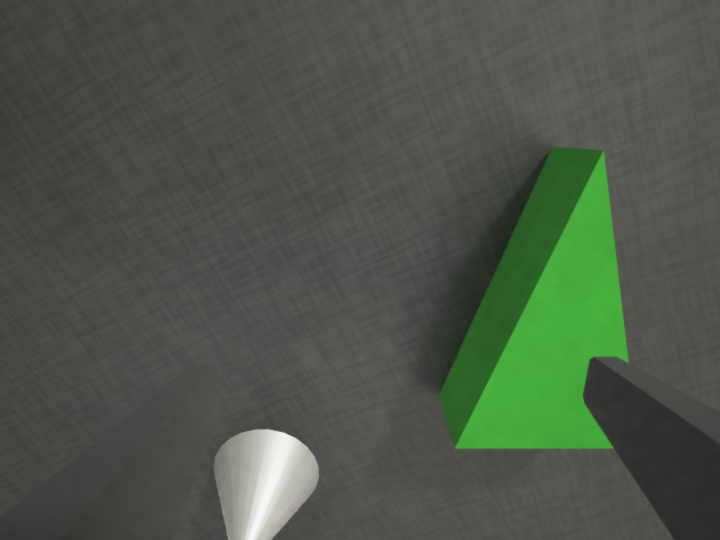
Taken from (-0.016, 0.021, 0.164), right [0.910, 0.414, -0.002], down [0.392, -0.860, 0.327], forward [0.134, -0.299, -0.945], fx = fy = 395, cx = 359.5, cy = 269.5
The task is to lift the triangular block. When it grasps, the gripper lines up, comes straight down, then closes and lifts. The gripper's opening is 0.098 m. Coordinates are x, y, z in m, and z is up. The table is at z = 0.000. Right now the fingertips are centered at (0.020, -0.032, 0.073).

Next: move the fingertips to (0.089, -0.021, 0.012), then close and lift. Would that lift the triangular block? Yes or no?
Yes

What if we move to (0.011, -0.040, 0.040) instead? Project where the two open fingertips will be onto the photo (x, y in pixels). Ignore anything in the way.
(221, 337) and (500, 331)

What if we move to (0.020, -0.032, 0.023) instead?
(263, 307) and (516, 301)

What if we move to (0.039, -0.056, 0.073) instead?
(257, 470) and (592, 464)
